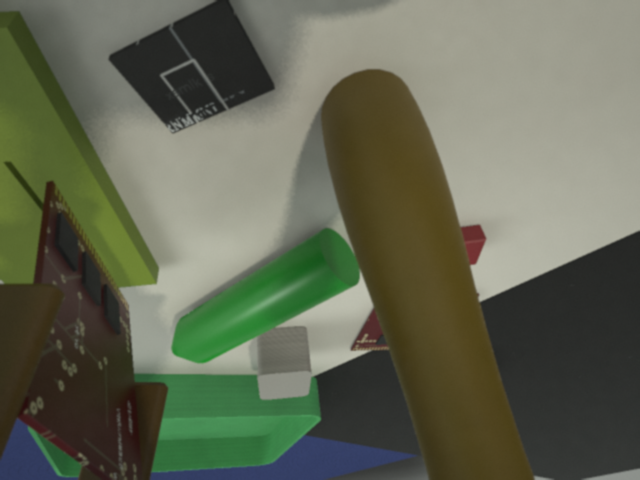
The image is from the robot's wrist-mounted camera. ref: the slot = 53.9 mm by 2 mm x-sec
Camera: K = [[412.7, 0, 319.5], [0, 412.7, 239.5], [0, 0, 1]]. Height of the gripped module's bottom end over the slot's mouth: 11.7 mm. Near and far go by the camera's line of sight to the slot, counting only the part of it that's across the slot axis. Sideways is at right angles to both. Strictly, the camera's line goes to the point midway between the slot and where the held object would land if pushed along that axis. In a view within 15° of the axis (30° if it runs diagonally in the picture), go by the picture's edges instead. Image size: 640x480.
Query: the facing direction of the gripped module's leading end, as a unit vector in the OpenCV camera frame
[-0.37, -0.65, 0.67]
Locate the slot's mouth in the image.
(57, 226)
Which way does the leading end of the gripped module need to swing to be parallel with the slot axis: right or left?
Right
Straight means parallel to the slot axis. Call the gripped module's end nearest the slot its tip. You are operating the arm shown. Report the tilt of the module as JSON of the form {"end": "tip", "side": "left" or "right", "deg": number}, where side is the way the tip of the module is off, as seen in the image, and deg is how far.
{"end": "tip", "side": "left", "deg": 8}
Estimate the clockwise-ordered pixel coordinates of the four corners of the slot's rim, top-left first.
(3, 162), (11, 162), (96, 272), (90, 273)
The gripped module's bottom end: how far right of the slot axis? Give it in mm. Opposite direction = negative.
11.4
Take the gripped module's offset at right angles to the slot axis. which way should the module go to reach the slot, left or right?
left
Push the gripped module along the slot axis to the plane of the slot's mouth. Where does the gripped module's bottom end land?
(101, 222)
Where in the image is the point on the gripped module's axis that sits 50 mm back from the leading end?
(94, 403)
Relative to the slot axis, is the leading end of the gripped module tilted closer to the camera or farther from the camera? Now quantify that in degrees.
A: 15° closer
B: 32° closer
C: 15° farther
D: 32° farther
C
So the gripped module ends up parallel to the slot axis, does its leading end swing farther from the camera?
No
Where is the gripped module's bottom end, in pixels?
(93, 252)
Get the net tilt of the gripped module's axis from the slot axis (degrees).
17°
